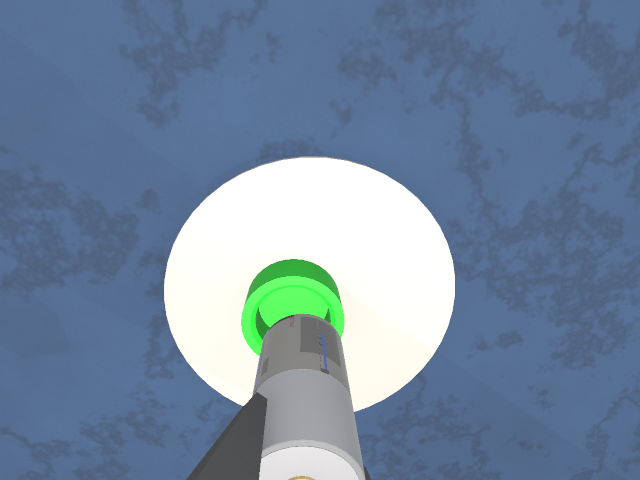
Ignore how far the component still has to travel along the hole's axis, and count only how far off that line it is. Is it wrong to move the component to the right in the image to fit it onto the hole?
Yes
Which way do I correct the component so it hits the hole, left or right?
left
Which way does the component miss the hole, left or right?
right
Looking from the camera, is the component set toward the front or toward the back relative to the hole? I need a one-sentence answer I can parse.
It is set toward the back.
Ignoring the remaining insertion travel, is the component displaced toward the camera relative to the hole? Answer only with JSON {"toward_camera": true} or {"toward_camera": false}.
{"toward_camera": false}
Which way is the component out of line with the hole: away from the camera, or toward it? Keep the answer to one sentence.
It is out of line away from the camera.
